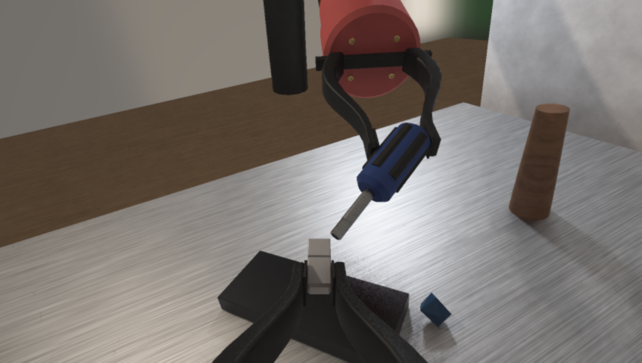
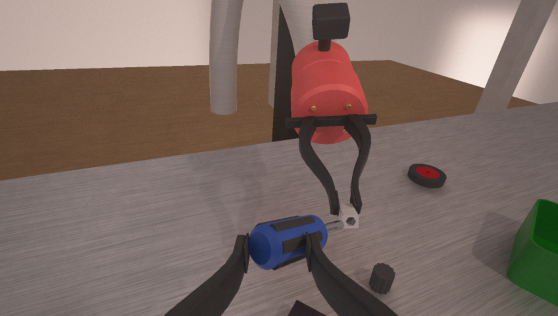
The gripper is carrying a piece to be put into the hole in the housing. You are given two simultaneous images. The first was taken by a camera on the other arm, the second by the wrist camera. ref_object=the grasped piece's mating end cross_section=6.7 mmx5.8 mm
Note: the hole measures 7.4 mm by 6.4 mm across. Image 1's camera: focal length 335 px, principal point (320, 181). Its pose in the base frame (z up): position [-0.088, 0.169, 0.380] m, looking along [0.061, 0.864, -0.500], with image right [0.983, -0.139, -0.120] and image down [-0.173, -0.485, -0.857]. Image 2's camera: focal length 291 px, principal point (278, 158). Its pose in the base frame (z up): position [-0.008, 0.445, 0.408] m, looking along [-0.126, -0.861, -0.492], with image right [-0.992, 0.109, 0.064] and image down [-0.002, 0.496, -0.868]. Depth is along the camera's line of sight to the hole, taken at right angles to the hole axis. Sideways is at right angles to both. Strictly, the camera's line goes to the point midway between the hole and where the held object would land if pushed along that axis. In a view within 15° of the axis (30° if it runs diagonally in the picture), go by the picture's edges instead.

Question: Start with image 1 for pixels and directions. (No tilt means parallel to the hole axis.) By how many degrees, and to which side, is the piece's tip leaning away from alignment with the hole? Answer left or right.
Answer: 39 degrees, left

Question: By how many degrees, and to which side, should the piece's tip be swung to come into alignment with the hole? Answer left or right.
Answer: 39 degrees, right

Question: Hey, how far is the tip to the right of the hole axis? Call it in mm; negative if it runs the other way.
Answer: 7.9

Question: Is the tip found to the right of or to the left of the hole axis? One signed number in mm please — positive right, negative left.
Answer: 7.9

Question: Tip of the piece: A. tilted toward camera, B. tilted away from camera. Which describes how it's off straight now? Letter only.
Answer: B

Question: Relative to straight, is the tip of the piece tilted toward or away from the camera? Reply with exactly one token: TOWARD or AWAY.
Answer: AWAY

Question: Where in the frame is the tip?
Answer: (334, 236)

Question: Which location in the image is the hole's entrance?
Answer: (319, 243)

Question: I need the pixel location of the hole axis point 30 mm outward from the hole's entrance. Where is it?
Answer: (319, 196)

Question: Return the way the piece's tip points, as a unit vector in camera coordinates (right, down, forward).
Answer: [-0.61, 0.70, -0.36]

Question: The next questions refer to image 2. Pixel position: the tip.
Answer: (340, 224)

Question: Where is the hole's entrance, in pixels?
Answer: (350, 221)

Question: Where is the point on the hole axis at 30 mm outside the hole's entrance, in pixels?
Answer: (360, 242)

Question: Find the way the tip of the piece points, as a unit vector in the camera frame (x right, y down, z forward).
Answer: [0.66, 0.03, 0.75]

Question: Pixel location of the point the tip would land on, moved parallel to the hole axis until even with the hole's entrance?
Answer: (339, 222)

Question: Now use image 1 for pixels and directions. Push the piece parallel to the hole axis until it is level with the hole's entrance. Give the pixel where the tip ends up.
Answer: (335, 244)
